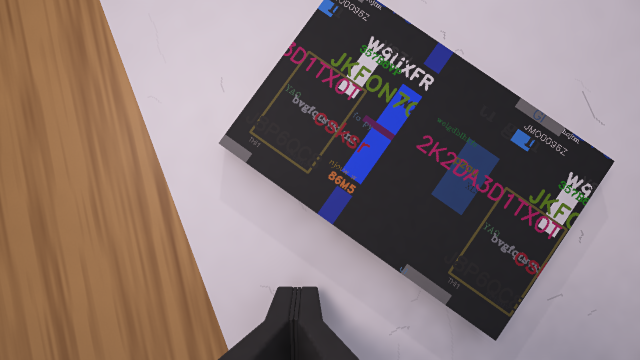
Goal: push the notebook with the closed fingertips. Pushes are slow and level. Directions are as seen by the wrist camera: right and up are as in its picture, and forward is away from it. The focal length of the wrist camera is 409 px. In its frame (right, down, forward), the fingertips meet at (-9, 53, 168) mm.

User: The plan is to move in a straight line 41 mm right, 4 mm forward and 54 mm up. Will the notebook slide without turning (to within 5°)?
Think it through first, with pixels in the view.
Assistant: The push goes from (297, 309) to (395, 178).
In the view, it goes mostly up.
The center of mass is at (412, 154).
The push's line passes through the center of mass.
Pushing up, through the center of mass, slides it with almost no turn.
Answer: Yes
